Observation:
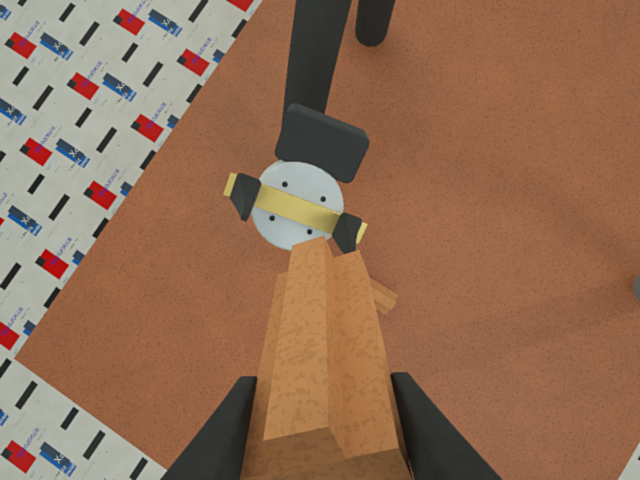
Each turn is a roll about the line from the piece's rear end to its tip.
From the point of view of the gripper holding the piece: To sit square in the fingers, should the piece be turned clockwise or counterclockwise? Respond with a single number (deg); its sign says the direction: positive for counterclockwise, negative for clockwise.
-18
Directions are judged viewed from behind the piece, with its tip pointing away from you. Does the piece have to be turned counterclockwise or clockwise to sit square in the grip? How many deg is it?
Clockwise, 18 degrees
